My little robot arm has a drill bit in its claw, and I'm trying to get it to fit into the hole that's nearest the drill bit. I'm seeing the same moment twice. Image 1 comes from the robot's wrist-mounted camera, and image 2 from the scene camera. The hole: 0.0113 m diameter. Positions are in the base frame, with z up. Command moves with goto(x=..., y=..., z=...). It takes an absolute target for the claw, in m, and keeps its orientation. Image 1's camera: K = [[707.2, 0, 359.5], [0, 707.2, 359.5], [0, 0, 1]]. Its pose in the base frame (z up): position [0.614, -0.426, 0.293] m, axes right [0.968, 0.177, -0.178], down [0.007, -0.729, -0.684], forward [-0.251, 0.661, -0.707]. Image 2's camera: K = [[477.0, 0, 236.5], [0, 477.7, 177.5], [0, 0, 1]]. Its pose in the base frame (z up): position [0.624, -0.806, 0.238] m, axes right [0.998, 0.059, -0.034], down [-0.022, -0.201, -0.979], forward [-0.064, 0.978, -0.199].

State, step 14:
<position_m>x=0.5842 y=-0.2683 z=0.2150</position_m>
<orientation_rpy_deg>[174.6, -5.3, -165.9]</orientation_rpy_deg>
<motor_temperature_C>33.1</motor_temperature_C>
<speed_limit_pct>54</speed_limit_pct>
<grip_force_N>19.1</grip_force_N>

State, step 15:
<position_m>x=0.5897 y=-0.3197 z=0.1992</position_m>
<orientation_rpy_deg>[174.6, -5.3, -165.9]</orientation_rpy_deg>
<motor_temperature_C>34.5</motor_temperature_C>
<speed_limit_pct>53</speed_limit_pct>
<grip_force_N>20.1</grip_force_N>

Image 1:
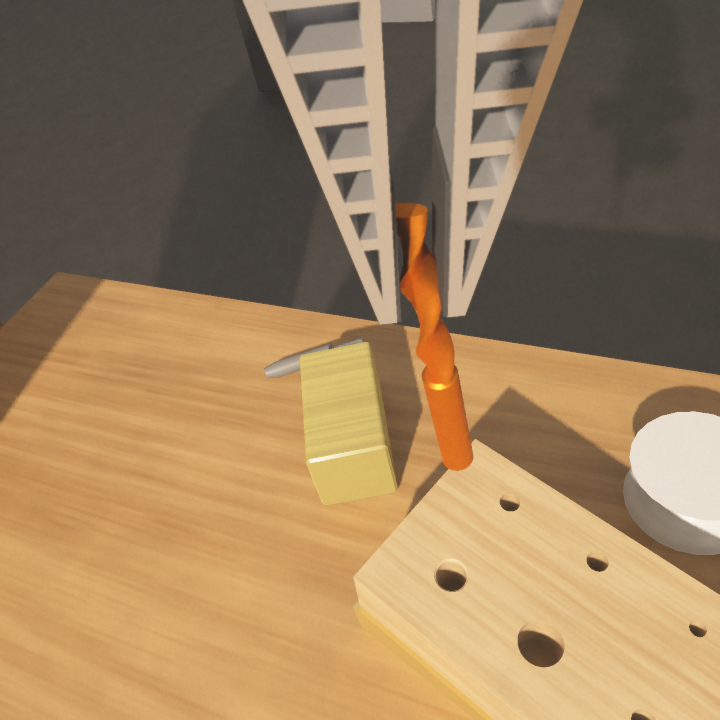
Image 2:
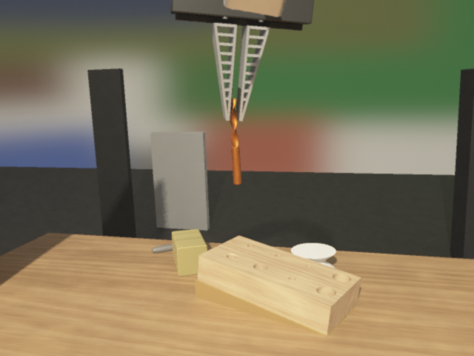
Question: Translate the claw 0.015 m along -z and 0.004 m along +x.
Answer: goto(x=0.5937, y=-0.3197, z=0.1842)
